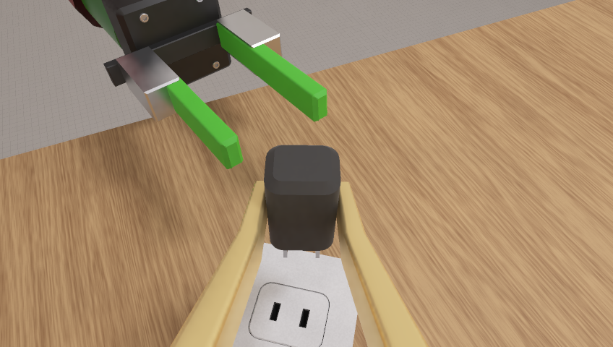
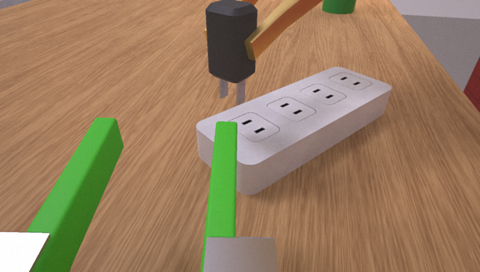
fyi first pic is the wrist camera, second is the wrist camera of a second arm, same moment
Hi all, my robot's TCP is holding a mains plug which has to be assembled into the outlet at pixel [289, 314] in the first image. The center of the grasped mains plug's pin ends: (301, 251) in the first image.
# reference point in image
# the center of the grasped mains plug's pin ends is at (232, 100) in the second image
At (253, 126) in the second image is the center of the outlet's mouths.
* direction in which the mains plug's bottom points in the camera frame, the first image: [-0.02, 0.64, 0.77]
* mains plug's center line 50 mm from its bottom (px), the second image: (231, 12)
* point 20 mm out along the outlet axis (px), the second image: (254, 99)
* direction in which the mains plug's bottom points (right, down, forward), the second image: [-0.01, 0.82, 0.57]
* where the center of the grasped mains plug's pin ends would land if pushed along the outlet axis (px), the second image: (232, 134)
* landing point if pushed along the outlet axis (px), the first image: (301, 278)
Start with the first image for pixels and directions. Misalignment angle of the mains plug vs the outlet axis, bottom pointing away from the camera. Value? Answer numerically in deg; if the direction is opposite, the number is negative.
0
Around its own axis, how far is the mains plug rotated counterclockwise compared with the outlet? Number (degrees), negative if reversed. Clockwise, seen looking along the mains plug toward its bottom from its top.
12
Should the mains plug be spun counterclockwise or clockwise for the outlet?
Clockwise
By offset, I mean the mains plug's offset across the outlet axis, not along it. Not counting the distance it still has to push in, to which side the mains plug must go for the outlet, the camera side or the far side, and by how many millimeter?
To the camera side, 16 mm.
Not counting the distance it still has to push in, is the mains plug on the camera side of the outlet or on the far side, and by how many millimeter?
On the far side, 16 mm.
